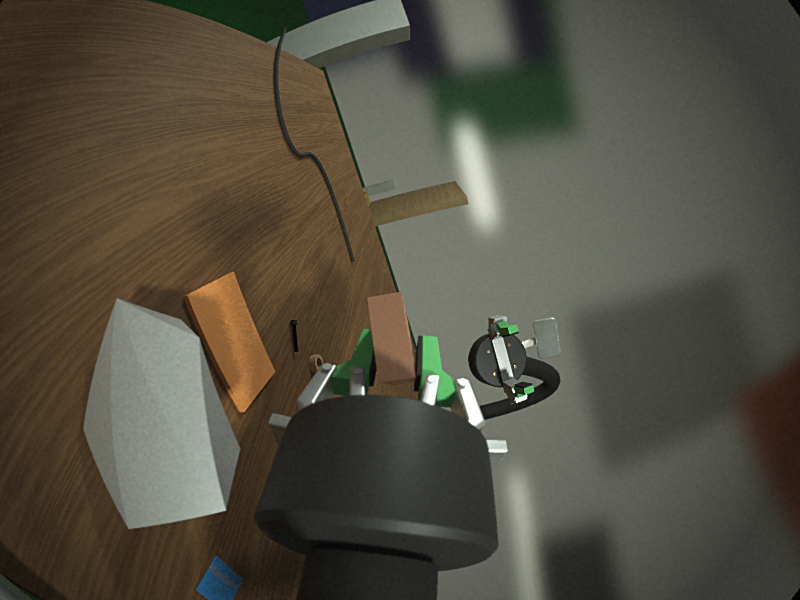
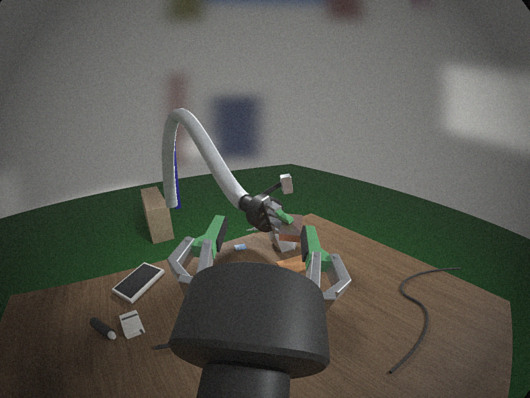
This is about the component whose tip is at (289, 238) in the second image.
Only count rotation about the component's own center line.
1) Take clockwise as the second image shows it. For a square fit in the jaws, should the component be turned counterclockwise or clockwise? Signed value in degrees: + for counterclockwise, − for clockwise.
15
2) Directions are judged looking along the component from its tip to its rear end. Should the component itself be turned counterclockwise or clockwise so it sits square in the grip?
Counterclockwise
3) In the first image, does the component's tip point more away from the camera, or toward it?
Away
